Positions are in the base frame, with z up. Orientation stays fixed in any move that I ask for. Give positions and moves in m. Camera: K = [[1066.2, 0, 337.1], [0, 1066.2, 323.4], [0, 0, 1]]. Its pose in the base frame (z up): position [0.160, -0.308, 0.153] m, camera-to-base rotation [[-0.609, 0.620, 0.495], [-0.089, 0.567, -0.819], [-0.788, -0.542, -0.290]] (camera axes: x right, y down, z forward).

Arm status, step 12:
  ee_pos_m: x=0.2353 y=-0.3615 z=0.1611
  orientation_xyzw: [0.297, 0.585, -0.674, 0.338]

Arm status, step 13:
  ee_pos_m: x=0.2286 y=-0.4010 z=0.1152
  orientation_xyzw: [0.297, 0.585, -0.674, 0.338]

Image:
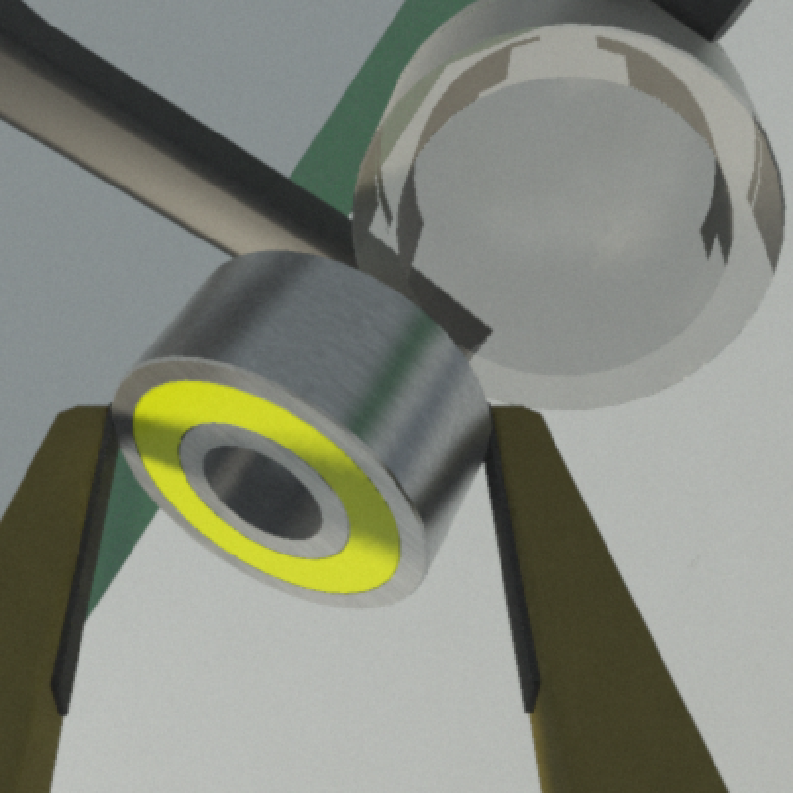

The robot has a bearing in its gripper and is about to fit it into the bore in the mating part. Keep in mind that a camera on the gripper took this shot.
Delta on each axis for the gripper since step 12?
x=-0.0067 y=-0.0395 z=-0.0459
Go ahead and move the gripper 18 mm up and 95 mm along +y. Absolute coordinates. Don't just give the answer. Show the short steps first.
Now at x=0.2286 y=-0.4010 z=0.1152
Move by x=0.0000 y=0.0950 z=0.0180
x: 0.2286 + 0.0000 = 0.2286
y: -0.4010 + 0.0950 = -0.3060
z: 0.1152 + 0.0180 = 0.1332
=> x=0.2286 y=-0.3060 z=0.1332
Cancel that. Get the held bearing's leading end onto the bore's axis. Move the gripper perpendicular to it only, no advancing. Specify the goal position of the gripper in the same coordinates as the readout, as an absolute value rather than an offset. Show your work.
Now at x=0.2286 y=-0.4010 z=0.1152
Move by x=-0.0258 y=0.0012 z=-0.0101
x: 0.2286 - 0.0258 = 0.2028
y: -0.4010 + 0.0012 = -0.3998
z: 0.1152 - 0.0101 = 0.1051
=> x=0.2028 y=-0.3998 z=0.1051
